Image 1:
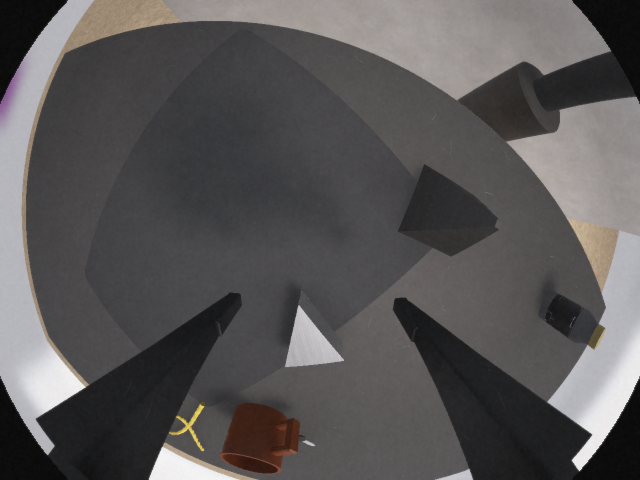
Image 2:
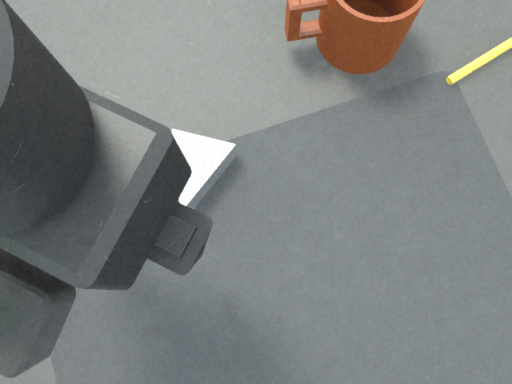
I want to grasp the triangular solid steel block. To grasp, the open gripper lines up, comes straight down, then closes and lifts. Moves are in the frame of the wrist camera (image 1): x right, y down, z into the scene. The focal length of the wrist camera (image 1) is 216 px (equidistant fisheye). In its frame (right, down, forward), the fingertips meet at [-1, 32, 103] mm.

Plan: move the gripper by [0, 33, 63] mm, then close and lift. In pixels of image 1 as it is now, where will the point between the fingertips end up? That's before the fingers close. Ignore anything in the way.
[318, 320]

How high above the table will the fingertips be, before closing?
10 mm

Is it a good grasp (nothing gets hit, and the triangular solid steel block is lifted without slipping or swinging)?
Yes.
